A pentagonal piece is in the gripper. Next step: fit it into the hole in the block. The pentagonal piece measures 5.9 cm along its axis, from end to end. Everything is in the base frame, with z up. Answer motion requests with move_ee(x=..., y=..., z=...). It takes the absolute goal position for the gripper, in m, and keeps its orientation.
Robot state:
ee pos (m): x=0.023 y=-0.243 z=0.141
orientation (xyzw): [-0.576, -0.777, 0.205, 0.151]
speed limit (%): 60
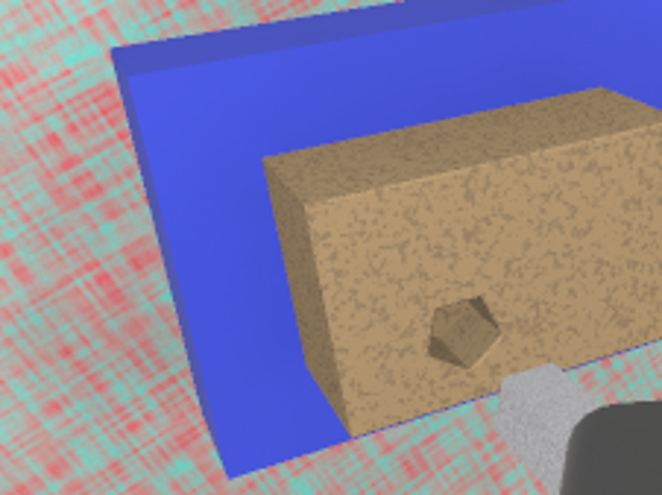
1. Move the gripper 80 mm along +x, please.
move_ee(x=0.103, y=-0.243, z=0.141)

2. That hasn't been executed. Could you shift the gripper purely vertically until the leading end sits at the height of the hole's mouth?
move_ee(x=0.023, y=-0.243, z=0.111)
